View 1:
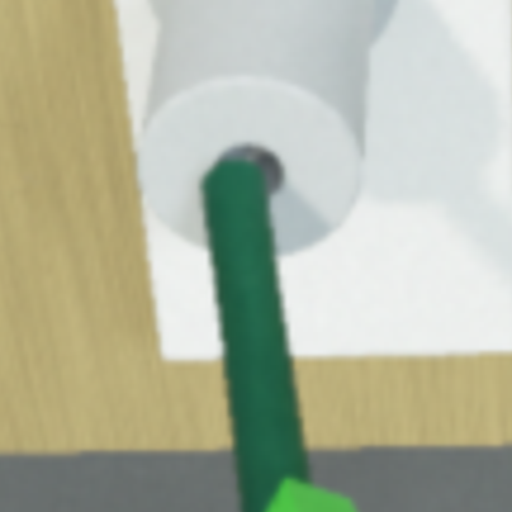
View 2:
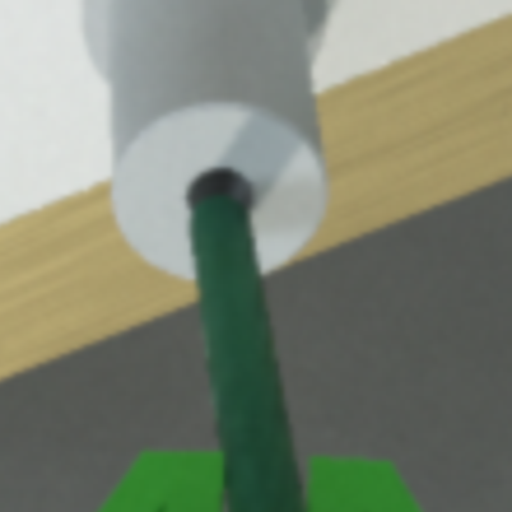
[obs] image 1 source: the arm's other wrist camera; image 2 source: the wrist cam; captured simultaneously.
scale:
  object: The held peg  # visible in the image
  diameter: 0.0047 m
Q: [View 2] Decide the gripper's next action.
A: Swing the held peg's rear end 10° farther from the camera, pivoting on its tip. Move the held peg 0.0011 m closer to the camera. Then slide it straight in.

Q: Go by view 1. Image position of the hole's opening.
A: (249, 174)

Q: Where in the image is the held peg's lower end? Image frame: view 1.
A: (233, 184)

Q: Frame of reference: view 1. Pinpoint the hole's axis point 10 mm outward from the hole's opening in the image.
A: (239, 260)

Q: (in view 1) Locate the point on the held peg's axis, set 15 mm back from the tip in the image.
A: (253, 330)

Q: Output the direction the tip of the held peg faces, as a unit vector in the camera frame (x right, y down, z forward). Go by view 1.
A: [-0.09, -0.72, 0.69]

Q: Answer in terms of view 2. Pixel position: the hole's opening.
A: (220, 196)

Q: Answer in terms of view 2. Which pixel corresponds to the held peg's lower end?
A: (219, 224)

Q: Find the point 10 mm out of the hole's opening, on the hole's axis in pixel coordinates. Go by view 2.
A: (227, 274)

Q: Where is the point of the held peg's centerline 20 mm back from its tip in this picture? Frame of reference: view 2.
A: (239, 344)

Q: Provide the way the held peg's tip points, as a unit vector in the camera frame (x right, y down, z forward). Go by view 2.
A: [-0.06, -0.46, 0.89]

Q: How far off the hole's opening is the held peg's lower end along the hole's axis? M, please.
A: 0.0020 m

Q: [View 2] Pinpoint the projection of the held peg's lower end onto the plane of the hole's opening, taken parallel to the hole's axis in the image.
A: (218, 209)

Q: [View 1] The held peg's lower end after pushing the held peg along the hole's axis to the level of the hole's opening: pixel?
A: (235, 167)

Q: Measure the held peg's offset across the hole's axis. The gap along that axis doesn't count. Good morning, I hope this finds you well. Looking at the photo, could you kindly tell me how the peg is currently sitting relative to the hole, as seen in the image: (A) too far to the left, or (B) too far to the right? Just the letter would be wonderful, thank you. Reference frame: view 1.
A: A

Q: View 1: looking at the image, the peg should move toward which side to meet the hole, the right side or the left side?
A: the right side

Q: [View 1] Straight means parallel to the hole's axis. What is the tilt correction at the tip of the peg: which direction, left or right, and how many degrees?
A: Right, 10°

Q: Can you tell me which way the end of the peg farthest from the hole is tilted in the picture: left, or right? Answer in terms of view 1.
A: Right
